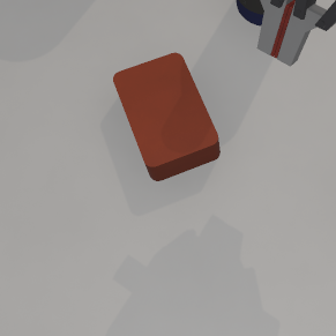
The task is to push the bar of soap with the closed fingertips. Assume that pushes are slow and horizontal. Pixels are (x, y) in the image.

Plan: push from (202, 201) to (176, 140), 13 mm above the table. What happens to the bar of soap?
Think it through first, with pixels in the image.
In the image, it goes mostly up.
The center of mass is at (166, 115).
The push's line passes through the center of mass.
Pushing up, through the center of mass, slides it with almost no turn.
Answer: It slides along with almost no turn.
